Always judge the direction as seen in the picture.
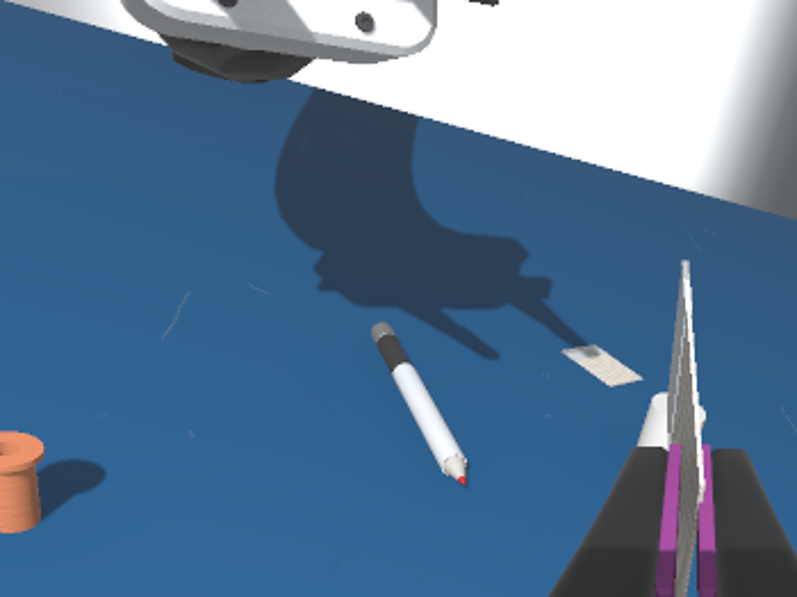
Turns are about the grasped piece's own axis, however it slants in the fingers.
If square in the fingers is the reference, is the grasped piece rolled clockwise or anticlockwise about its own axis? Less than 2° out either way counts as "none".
clockwise
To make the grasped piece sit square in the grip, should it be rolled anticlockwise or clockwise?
anticlockwise
